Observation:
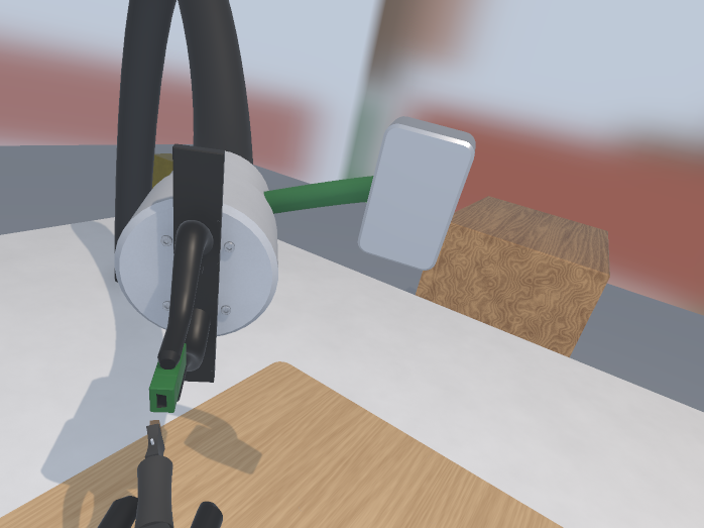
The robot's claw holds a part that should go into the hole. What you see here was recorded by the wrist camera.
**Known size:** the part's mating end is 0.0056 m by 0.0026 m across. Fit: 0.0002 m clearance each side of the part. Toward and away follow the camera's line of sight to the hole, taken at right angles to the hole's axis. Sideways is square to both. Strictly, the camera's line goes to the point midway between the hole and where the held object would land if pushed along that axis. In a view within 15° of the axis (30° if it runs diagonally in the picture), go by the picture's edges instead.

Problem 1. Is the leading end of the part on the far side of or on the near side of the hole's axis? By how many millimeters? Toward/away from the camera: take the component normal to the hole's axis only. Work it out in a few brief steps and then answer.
Tip at x=156, y=426, hole at x=161, y=401
Gap along the axis ≈ 8.2 mm
Pushed straight in, it lands at x=161, y=406
Its miss has a component of 5.1 px to the far side
Scale that way ≈ 2.34 px/mm
Offset = 5.1 / 2.34 = 2.2 mm
Final answer: Far side, 2.2 mm
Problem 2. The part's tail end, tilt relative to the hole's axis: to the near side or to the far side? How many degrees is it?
Near side, 7 deg
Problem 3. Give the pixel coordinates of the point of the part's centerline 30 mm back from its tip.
x=154, y=510
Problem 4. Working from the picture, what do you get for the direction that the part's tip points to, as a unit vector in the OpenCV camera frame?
[-0.31, -0.44, 0.84]
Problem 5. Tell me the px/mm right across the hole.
3.3
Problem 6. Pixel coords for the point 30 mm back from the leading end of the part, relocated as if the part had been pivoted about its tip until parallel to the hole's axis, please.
x=129, y=519
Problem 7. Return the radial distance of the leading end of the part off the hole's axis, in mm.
2.2 mm
